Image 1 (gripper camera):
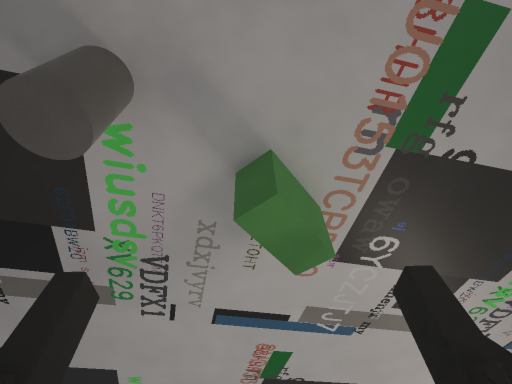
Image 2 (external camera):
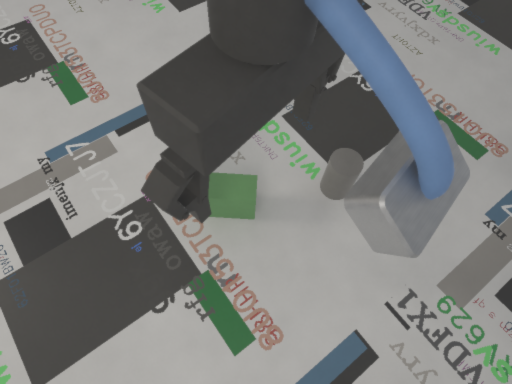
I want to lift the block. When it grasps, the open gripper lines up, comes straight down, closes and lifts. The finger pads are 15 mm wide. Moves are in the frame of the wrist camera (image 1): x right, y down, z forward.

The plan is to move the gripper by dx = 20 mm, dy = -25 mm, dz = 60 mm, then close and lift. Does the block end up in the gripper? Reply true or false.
true
